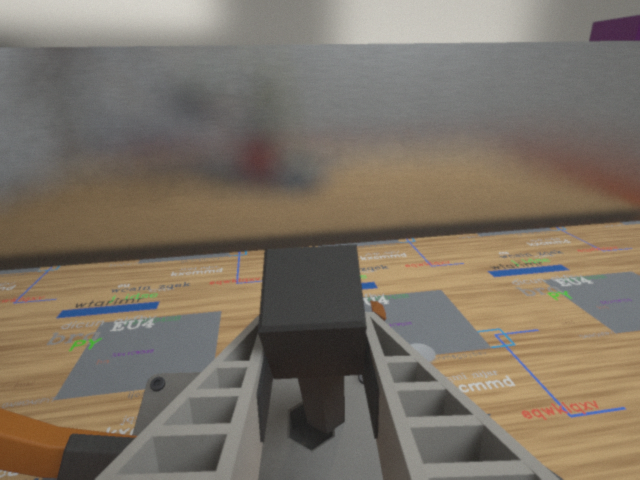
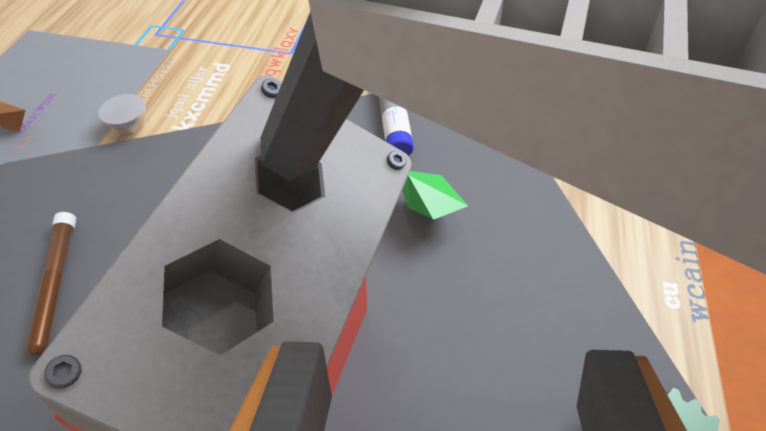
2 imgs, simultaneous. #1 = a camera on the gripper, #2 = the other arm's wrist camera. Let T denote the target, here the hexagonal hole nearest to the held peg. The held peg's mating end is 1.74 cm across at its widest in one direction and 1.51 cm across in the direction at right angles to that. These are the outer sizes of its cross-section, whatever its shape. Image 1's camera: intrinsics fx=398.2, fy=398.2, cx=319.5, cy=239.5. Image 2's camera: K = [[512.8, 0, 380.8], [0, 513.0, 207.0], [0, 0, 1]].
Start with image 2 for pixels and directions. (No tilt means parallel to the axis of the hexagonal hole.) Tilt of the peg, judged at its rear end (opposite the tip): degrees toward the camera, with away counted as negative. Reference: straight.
3°

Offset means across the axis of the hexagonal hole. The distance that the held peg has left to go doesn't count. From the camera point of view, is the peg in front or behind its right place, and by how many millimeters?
Behind, 7 mm

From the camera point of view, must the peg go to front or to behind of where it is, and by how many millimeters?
To front, 7 mm

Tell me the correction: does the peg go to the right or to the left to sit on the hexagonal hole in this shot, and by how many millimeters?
To the right, 3 millimeters

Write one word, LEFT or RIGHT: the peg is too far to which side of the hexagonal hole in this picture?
LEFT

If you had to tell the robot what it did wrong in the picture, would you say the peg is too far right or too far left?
I'd say it's too far left.

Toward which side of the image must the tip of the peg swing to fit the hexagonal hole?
Right

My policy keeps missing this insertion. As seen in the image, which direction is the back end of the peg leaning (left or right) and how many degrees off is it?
Right, 2 degrees

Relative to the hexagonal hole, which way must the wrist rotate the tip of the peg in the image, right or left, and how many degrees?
Right, 2 degrees
